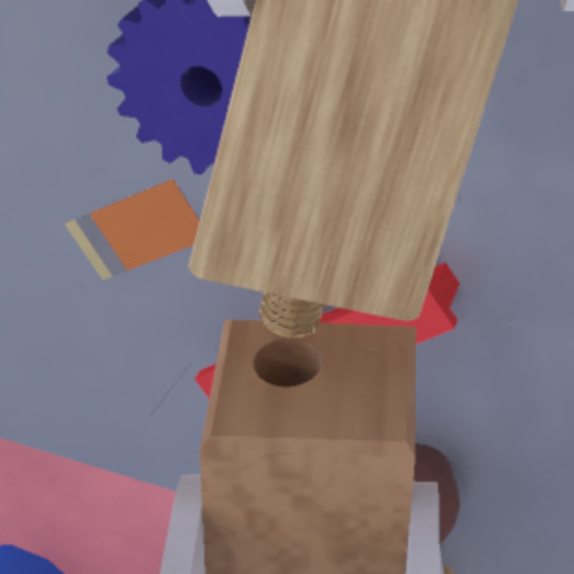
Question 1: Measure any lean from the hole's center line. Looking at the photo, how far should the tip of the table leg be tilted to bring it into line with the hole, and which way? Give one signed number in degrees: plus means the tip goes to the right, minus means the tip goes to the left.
11.6°
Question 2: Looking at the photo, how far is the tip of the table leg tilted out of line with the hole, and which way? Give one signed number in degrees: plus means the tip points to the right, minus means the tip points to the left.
-11.6°
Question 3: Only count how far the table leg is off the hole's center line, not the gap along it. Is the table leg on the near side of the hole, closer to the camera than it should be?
No
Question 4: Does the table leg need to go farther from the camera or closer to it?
Closer to the camera, by 4 mm.
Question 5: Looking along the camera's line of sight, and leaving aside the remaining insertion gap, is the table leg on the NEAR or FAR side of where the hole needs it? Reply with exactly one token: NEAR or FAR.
FAR
